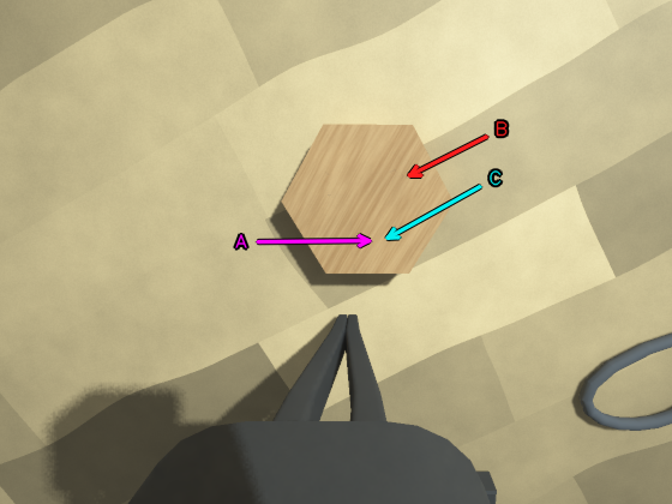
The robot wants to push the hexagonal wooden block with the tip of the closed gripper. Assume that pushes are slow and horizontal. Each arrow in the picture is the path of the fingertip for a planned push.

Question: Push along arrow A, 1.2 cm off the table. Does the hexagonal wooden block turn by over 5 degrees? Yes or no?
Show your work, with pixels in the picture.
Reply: The push goes from [258, 241] to [369, 240].
In the picture, it goes mostly right.
The center of mass is at [368, 200].
The push's line passes below the center of mass.
Pushing right, below the center of mass, turns it counterclockwise.
Answer: Yes
